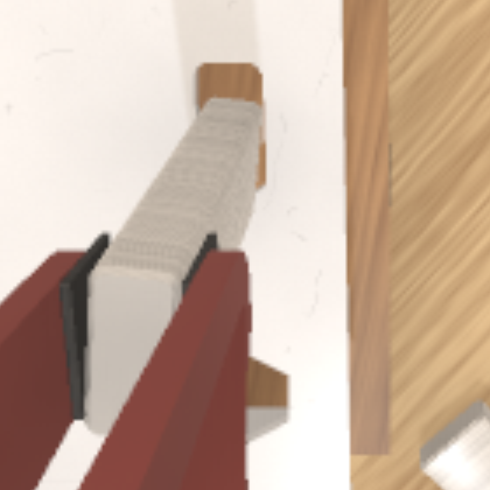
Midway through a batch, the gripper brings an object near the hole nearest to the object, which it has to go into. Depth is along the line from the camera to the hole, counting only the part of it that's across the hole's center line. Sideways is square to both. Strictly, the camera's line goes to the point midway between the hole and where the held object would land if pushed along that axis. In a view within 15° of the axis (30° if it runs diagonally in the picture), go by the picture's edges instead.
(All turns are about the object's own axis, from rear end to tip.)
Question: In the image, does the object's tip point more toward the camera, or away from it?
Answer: away

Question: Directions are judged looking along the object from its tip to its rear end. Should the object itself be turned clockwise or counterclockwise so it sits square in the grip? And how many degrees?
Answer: clockwise, 8°

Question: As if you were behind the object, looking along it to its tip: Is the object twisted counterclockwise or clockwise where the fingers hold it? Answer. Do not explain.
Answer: clockwise

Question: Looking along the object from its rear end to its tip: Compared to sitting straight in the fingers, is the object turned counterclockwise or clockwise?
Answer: clockwise

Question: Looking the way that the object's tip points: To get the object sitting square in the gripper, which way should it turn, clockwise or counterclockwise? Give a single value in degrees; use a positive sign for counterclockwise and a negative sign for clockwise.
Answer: 8
